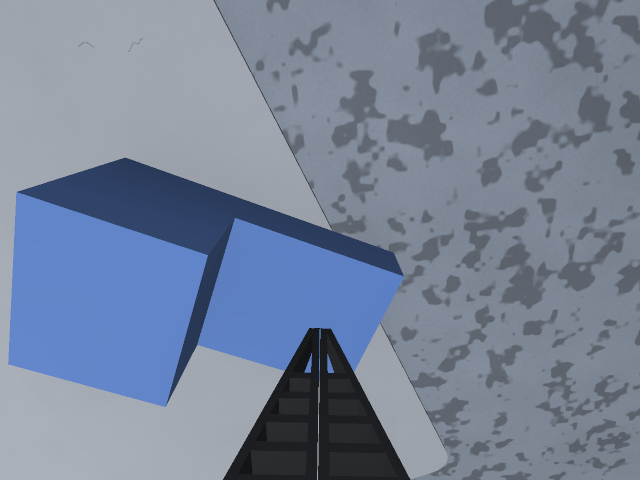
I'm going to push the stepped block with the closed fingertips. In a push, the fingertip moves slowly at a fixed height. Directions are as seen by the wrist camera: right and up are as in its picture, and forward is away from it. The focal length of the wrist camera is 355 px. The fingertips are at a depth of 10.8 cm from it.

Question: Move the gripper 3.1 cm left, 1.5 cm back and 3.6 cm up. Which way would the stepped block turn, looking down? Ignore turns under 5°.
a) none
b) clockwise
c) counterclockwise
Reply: c

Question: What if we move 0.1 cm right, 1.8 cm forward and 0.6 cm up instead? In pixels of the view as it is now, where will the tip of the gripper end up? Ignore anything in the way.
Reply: (322, 304)

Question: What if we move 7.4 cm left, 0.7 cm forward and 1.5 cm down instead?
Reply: (92, 376)

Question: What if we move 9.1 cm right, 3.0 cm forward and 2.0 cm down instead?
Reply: (553, 367)

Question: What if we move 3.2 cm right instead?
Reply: (426, 335)

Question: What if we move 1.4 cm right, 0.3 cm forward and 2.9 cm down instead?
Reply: (363, 425)
